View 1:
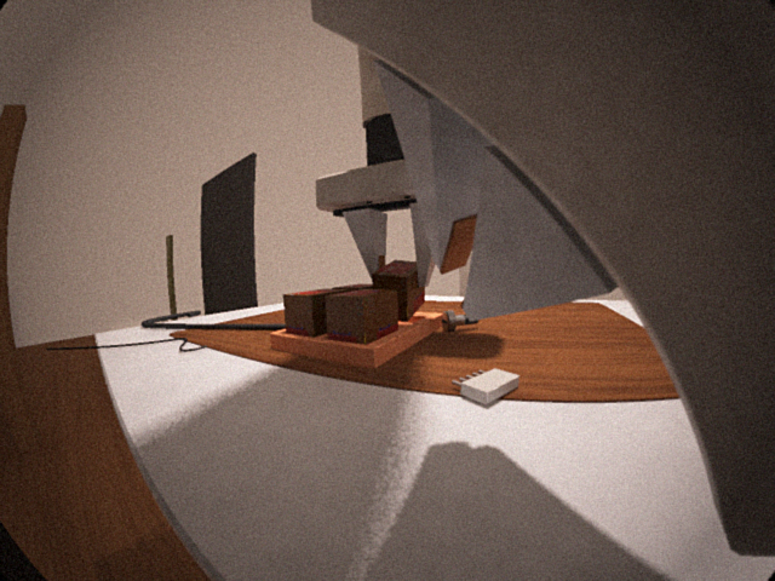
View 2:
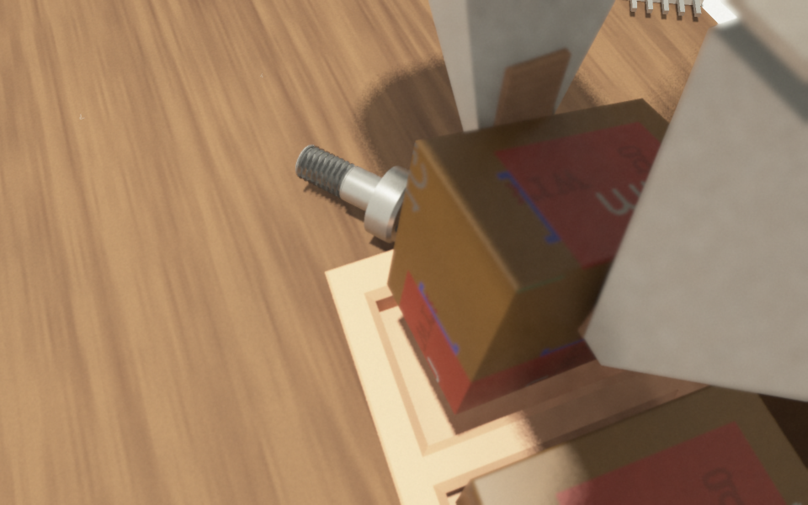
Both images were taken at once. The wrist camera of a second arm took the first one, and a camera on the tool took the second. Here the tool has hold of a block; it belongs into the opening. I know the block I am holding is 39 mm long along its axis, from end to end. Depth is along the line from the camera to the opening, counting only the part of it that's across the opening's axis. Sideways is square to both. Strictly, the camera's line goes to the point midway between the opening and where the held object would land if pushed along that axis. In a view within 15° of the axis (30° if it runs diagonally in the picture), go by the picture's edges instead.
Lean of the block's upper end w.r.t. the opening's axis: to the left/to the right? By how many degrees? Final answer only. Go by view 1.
Right, 1°
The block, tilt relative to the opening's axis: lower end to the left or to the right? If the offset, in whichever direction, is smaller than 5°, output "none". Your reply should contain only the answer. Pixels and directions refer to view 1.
none
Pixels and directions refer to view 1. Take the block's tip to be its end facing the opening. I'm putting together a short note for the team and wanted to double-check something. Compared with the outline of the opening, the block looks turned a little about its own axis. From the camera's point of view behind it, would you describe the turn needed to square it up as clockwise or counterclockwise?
Clockwise
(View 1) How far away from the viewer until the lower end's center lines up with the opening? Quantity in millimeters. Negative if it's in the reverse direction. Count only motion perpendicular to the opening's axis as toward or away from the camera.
1.0
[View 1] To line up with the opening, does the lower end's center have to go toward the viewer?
No
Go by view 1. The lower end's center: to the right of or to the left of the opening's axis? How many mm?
Left, 0.6 mm
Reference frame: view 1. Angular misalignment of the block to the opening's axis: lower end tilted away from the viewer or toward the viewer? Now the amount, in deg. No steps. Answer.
Away, 15°
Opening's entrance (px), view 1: (401, 318)
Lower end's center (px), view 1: (400, 309)
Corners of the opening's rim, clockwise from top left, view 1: (370, 322), (397, 312), (429, 314), (406, 325)
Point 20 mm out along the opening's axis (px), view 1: (400, 296)
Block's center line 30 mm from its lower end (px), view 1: (400, 277)
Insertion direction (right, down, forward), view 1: [0.04, 1.00, 0.09]
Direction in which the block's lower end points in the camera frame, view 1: [0.02, 0.94, 0.34]
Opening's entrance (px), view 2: (508, 327)
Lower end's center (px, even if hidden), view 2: (519, 311)
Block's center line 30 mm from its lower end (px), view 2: (570, 214)
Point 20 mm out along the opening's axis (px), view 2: (523, 290)
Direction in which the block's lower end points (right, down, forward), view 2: [-0.14, 0.63, 0.76]
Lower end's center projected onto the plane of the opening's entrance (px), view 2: (513, 326)
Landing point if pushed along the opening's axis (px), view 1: (400, 318)
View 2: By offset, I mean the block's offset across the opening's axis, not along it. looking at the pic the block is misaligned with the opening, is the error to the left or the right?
to the right
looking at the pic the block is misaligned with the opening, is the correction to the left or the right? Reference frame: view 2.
to the left
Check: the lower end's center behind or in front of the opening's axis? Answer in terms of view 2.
Behind
